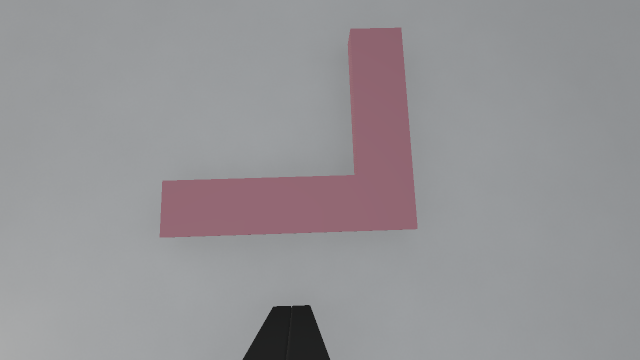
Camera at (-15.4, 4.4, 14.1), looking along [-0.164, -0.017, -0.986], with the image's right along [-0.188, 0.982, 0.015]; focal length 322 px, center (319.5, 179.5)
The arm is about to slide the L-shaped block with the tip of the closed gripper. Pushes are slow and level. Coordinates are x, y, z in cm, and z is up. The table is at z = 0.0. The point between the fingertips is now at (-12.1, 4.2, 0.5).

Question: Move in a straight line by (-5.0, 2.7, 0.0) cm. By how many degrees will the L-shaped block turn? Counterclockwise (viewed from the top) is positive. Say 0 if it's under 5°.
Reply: 11
